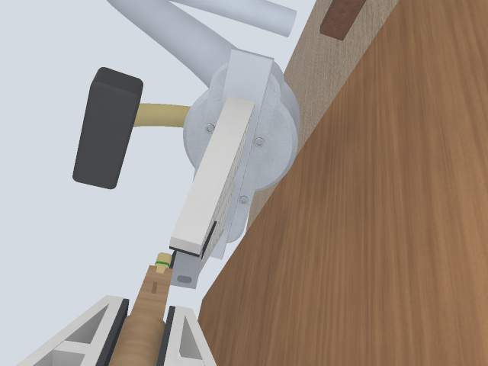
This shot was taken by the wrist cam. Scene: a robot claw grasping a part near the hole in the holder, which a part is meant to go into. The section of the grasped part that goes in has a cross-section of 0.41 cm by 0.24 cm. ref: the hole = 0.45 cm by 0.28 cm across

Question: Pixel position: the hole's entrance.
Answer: (184, 279)
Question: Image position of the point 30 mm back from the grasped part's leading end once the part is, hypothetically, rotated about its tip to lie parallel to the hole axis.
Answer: (140, 343)
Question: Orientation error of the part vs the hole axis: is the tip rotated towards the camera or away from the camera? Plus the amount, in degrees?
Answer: Away, 1°
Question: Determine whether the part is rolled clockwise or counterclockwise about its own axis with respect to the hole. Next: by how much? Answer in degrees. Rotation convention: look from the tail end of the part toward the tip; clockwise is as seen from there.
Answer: 0°
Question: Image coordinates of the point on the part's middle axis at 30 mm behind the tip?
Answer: (139, 342)
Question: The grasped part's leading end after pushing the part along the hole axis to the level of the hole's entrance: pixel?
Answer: (165, 255)
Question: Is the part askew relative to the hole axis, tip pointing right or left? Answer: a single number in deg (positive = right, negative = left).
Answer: 0
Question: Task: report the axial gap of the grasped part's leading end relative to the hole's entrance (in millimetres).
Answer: 0.2 mm
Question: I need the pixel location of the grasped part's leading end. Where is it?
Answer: (165, 256)
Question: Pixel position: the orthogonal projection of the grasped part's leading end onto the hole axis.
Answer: (184, 279)
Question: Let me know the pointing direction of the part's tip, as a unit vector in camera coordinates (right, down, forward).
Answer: [-0.01, -0.45, 0.89]
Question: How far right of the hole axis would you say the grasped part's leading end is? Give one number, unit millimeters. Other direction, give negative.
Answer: -7.2
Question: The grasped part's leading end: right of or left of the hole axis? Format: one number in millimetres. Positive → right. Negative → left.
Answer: -7.2
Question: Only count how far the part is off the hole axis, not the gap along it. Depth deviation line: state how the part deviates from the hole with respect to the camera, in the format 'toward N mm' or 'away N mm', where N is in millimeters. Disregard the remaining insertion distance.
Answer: toward 7.6 mm
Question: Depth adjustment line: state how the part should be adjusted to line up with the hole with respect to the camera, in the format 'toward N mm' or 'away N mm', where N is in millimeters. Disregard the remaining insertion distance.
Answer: away 7.6 mm
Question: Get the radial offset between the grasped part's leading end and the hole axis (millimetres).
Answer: 10.5 mm
